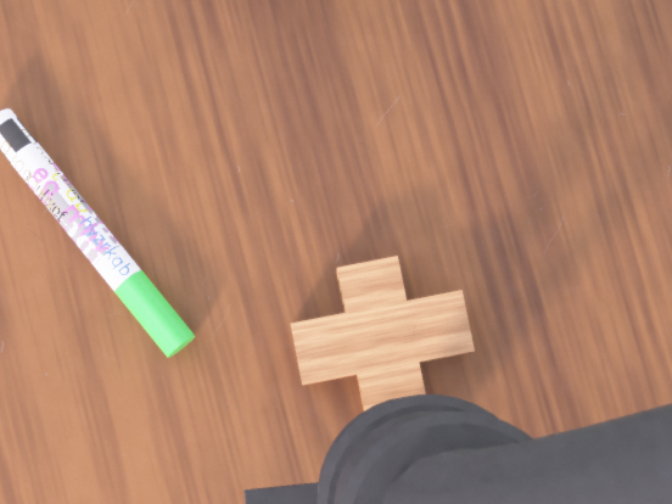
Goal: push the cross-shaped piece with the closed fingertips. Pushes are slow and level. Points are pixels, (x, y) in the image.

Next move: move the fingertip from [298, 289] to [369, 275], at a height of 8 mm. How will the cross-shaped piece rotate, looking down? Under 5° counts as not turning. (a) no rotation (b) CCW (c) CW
c

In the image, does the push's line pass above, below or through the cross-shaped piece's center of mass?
Above it

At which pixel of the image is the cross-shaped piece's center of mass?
[381, 338]
